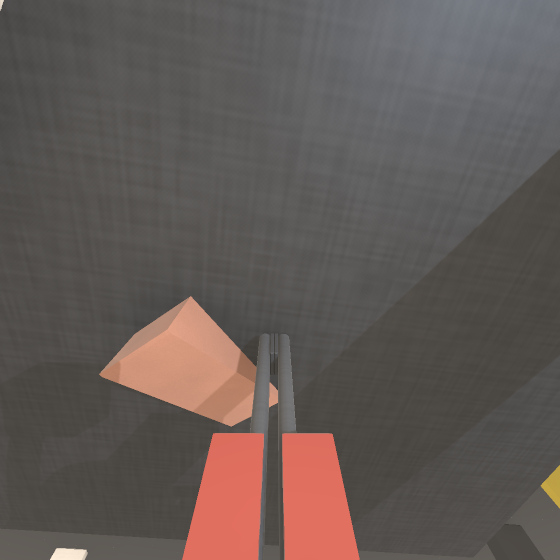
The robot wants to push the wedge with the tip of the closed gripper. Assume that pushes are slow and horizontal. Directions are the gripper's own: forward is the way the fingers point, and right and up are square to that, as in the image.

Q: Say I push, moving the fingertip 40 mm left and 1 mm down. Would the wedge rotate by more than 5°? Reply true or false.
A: true
